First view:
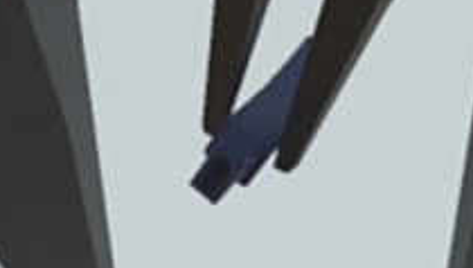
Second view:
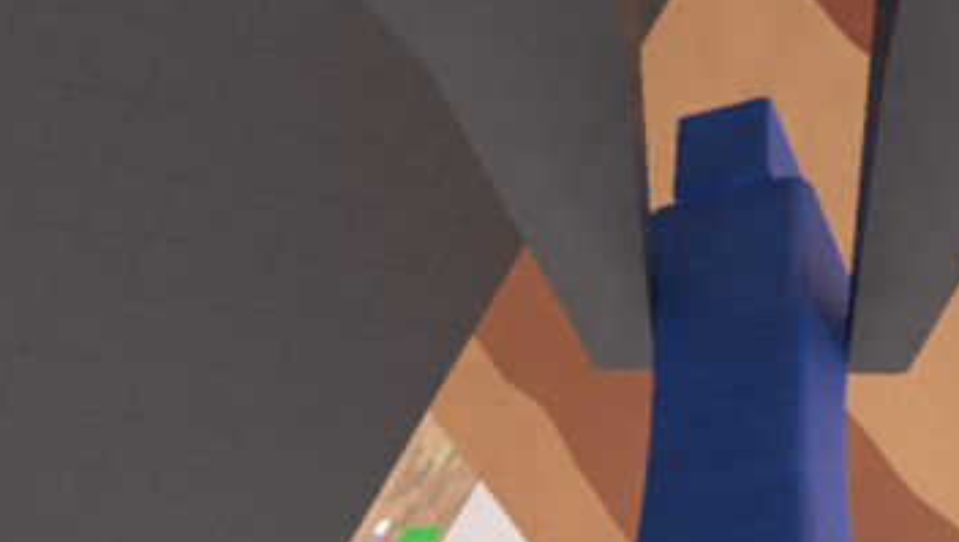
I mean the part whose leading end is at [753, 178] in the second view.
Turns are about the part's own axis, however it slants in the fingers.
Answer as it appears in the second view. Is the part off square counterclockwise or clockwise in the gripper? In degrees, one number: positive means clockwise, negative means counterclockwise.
-19
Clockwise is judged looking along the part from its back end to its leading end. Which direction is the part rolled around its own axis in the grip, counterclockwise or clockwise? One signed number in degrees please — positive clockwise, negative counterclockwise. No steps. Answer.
-19
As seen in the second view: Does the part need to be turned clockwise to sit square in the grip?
yes
